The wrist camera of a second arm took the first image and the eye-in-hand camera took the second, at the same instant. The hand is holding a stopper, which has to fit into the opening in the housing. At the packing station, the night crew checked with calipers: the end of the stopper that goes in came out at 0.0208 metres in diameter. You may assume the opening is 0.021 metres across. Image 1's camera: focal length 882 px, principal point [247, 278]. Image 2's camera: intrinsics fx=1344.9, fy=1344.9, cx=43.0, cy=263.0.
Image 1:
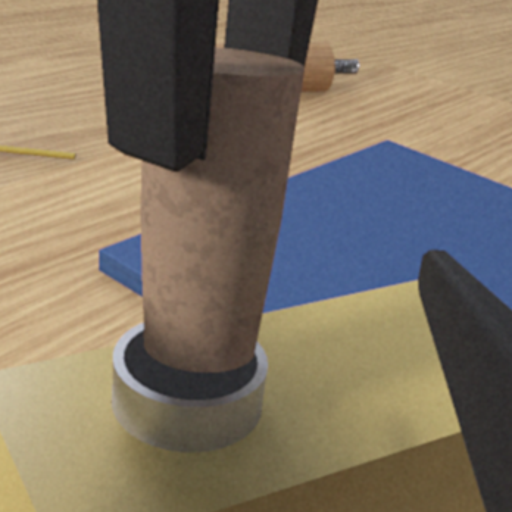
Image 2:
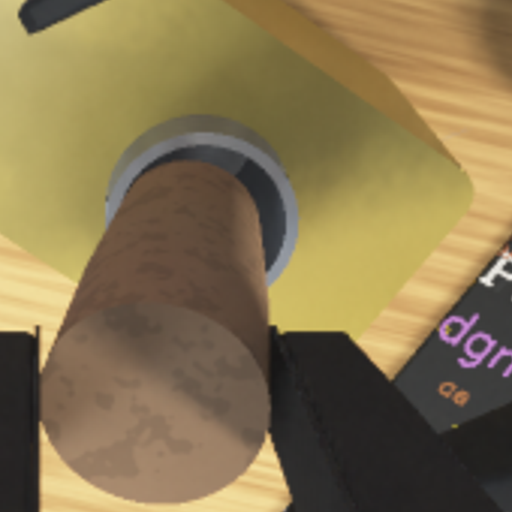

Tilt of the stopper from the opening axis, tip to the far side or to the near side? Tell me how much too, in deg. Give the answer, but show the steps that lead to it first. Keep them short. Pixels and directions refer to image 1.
If it were straight, the stopper would be seen about 55° from end-on
It's seen about 63° from end-on
Its back end leans 63 - 55 = 8° to the far side, so its tip points to the near side
Final answer: Near side, 8 deg
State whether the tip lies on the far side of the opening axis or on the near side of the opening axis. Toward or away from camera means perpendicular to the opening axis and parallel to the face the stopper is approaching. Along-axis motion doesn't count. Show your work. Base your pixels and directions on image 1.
Image 1: tip at [199, 345], opening at [191, 357]
Image 2: tip at [188, 226], opening at [201, 226]
Let g be the gap along the axis, d the offset away from image 1's camera, and s the offset to the right in image 1
s ≈ 1.2 mm
In image 1 it looks 2.1 mm out along the axis: 0.81 g + 0.58 d = 2.1
In image 2 it looks -1.6 mm across the axis (right is positive): -0.96 d - 0.28 s = -1.6
Solving: g = 1.6 mm, d = 1.3 mm
Final answer: Far side
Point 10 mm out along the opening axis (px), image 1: [195, 303]
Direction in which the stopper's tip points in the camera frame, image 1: [-0.10, 0.92, 0.38]
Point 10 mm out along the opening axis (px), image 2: [206, 254]
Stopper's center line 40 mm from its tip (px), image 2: [156, 386]
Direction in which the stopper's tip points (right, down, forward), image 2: [0.17, -0.41, 0.89]
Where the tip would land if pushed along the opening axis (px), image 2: [187, 222]
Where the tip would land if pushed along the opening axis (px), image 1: [199, 353]
